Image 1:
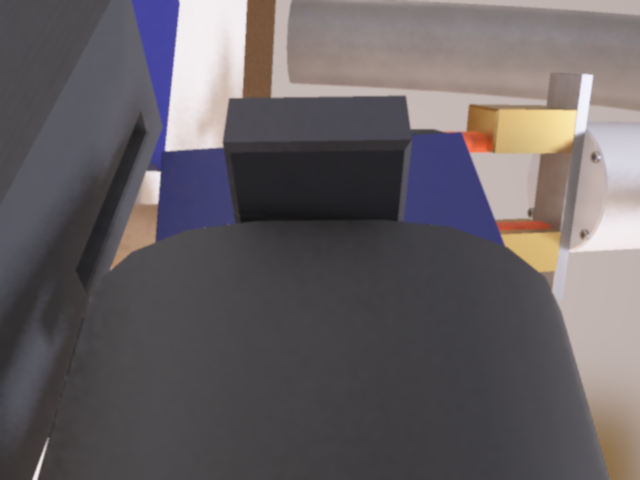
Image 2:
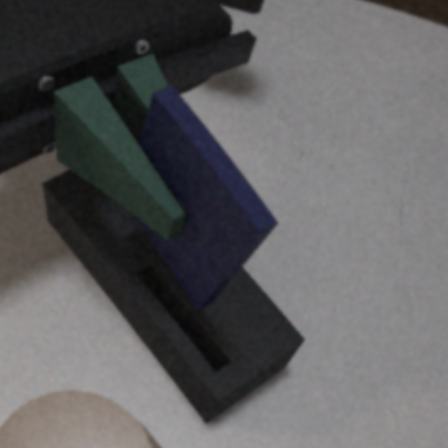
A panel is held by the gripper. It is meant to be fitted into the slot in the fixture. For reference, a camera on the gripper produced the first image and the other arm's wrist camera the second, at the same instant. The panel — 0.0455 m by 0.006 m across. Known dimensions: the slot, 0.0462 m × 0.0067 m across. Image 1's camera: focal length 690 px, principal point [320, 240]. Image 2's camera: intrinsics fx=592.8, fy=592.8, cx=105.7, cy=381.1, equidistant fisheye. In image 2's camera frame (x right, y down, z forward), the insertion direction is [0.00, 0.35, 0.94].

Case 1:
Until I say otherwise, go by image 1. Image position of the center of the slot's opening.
[117, 192]
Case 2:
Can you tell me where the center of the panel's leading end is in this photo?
[158, 243]
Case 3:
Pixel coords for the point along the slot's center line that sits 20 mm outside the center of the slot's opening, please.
[211, 197]
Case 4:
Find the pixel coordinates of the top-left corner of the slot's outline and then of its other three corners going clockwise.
[142, 108], [148, 131], [87, 291], [77, 269]
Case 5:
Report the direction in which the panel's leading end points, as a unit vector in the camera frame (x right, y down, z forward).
[-0.99, 0.07, -0.07]
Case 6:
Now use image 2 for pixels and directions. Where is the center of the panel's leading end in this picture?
[168, 251]
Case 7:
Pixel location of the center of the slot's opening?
[182, 315]
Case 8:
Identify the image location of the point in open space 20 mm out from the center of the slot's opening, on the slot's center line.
[189, 286]
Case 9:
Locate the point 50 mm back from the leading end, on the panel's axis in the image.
[203, 178]
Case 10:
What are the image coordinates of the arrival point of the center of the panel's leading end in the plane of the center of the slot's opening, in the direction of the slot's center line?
[164, 272]
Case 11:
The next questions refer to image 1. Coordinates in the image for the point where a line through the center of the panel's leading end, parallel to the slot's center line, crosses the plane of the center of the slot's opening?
[84, 239]
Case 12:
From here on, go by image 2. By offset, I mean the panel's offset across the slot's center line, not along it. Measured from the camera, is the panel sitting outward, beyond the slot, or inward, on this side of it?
Outward
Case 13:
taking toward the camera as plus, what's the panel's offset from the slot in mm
-15.3 mm
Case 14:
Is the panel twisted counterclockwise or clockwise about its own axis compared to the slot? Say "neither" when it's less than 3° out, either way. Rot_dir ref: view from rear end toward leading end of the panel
neither
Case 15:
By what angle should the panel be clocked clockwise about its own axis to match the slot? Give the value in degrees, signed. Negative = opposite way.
-2
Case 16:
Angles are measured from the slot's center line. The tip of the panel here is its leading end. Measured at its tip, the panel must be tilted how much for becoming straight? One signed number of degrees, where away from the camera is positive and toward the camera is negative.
-9°
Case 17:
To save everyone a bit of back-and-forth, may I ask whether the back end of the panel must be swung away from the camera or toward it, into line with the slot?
Away
